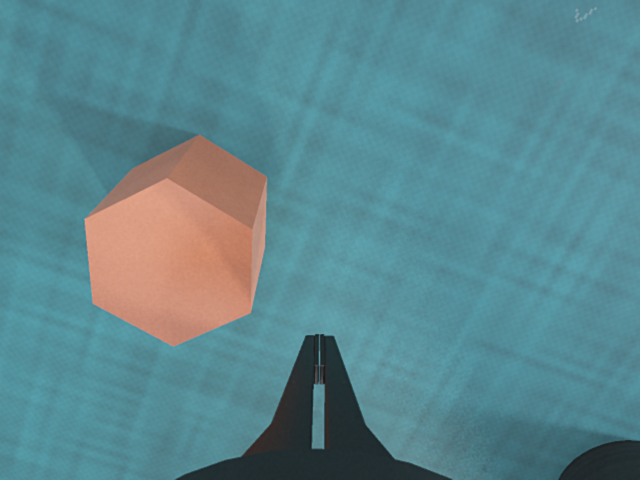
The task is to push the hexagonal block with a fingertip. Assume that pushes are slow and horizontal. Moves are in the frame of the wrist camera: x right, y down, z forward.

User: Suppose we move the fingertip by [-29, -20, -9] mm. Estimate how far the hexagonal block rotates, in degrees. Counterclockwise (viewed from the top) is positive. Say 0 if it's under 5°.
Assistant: 0

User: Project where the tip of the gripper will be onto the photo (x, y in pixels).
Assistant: [212, 272]

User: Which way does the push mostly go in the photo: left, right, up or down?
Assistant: left

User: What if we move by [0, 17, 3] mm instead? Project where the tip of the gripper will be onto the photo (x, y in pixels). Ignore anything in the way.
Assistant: [318, 399]

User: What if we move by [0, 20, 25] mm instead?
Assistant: [319, 391]

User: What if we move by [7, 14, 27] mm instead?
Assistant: [342, 370]

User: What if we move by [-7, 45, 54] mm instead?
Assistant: [300, 440]

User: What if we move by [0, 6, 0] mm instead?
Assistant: [319, 365]
